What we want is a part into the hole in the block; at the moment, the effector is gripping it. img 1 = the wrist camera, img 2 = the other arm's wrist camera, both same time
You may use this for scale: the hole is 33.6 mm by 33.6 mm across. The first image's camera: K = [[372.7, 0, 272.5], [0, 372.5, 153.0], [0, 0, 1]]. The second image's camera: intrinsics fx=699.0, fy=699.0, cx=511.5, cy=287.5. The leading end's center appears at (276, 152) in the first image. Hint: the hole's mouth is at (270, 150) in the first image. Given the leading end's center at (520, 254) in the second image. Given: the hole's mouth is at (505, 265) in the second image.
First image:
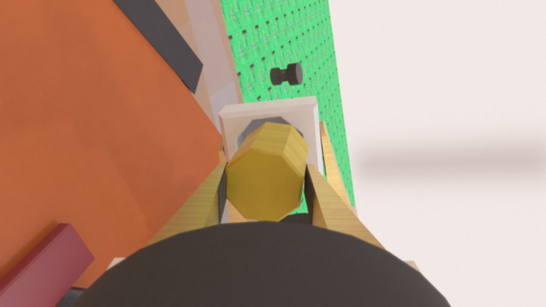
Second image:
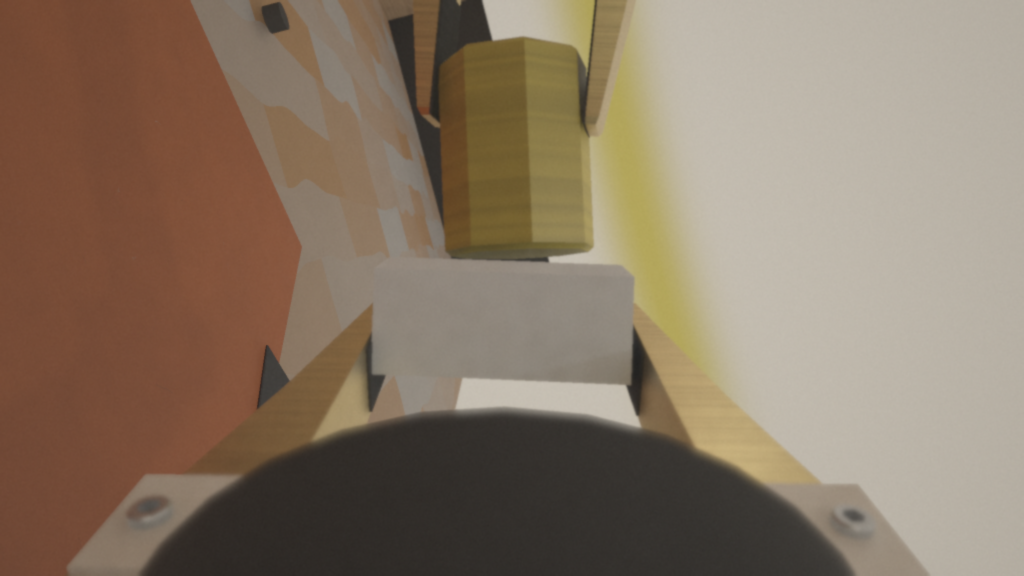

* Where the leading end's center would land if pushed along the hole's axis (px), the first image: (276, 151)
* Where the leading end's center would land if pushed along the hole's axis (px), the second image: (520, 266)
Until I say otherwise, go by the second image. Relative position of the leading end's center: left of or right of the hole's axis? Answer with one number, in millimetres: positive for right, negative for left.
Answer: 3
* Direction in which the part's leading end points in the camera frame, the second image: [0.04, 1.00, -0.02]
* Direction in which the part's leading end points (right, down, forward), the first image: [0.13, -0.32, 0.94]
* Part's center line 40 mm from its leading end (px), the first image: (264, 184)
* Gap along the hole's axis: 3 mm
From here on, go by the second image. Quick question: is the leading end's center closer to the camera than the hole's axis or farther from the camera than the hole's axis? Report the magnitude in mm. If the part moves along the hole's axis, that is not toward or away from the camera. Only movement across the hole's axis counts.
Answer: Closer, 1 mm
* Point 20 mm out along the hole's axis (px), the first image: (267, 164)
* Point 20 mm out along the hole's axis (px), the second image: (509, 177)
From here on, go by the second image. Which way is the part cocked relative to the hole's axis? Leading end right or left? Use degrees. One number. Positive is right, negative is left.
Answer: 4
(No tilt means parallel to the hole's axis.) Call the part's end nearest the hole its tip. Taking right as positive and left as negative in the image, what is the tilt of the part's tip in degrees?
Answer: 4°
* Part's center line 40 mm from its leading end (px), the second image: (513, 77)
